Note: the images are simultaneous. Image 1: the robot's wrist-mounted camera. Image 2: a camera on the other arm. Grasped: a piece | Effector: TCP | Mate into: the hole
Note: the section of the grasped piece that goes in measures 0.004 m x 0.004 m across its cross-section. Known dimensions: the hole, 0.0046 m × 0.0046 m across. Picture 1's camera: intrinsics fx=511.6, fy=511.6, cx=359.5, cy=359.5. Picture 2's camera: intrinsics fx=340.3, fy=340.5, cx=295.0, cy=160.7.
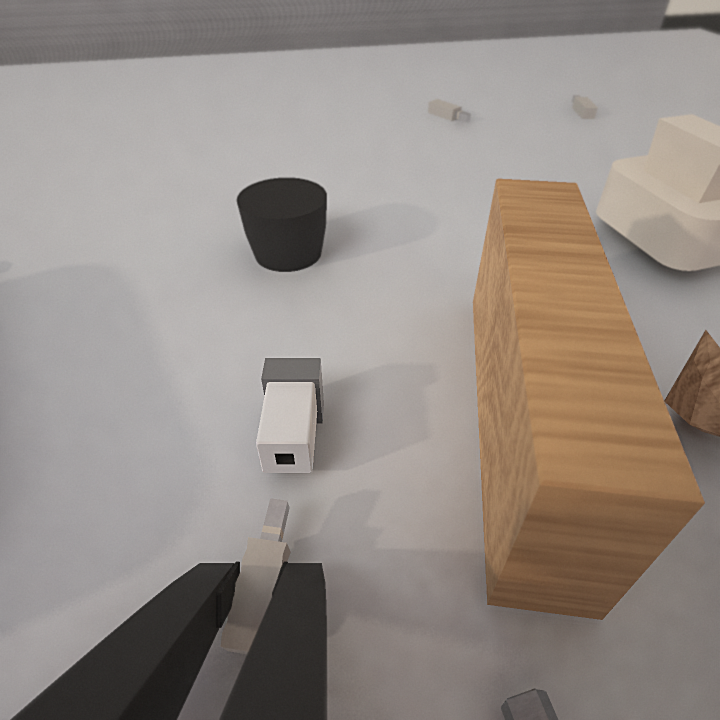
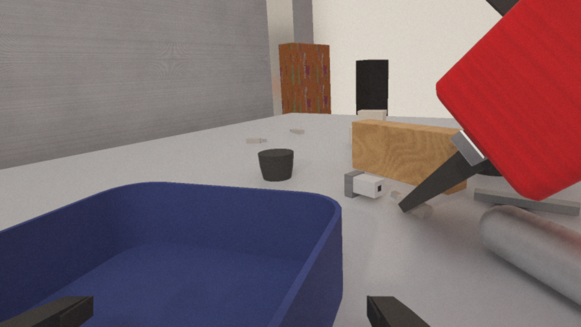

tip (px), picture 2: (392, 193)
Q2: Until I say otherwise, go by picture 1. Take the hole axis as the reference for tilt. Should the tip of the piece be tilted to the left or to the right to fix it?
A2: The tip should be tilted to the left.
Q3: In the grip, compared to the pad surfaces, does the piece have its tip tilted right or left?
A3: right
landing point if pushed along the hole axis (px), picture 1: (285, 461)
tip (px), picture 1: (280, 502)
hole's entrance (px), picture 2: (379, 188)
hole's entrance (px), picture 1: (284, 459)
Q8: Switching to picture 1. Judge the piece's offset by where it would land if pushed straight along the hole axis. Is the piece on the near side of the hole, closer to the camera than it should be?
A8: No
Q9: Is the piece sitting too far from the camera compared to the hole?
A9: Yes
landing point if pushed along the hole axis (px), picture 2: (379, 189)
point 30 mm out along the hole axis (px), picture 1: (269, 583)
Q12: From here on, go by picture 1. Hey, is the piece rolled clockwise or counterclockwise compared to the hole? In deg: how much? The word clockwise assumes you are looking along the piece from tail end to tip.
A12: 0°
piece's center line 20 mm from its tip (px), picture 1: (257, 596)
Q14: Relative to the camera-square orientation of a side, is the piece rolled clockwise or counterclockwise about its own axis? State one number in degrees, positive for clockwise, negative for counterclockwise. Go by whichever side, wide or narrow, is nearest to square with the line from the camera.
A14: -13
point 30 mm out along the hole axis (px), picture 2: (416, 198)
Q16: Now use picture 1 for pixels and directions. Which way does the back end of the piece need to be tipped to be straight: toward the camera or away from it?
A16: The back end needs to be tipped toward the camera.
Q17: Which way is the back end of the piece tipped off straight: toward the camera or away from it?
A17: The back end is tipped away from the camera.
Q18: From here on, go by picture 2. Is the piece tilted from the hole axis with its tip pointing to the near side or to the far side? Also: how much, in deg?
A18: far side, 4°
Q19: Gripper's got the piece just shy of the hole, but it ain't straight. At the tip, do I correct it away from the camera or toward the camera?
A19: Toward
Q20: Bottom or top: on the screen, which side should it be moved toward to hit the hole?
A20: top
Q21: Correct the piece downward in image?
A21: No
